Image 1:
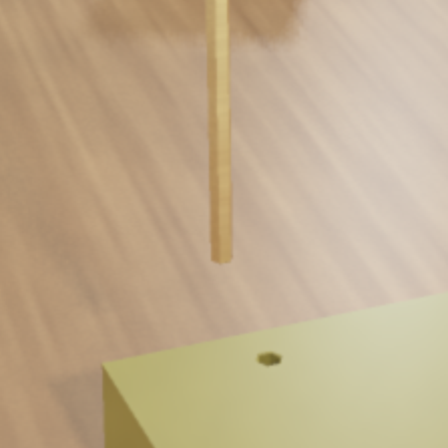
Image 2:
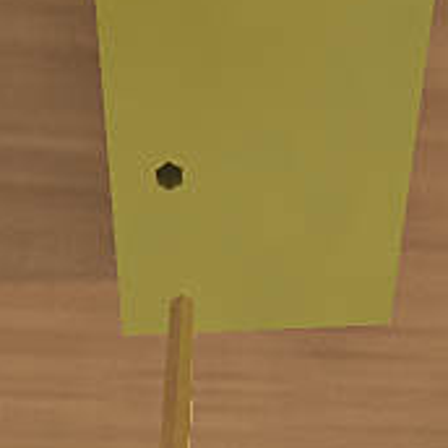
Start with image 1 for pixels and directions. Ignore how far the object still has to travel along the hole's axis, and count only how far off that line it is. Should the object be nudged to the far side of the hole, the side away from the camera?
Yes
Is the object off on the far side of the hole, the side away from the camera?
No
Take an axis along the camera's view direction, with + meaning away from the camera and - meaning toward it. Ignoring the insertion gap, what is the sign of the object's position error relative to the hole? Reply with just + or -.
-
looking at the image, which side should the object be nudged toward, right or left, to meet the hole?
right
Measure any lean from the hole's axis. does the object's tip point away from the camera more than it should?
no
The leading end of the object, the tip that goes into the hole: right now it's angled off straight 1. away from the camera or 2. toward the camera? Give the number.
2
